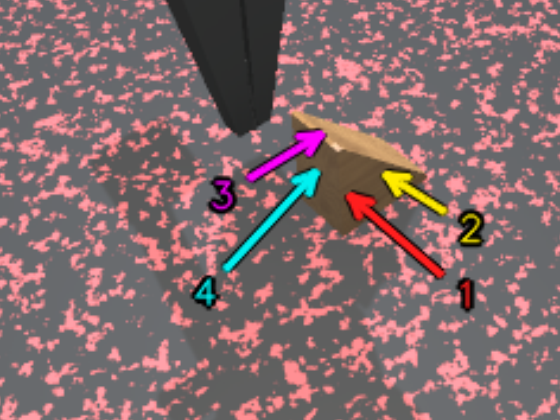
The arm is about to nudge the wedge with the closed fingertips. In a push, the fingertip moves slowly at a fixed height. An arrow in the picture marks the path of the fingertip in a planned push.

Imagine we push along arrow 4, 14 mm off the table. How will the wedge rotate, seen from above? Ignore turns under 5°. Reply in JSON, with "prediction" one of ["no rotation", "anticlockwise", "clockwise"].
{"prediction": "clockwise"}
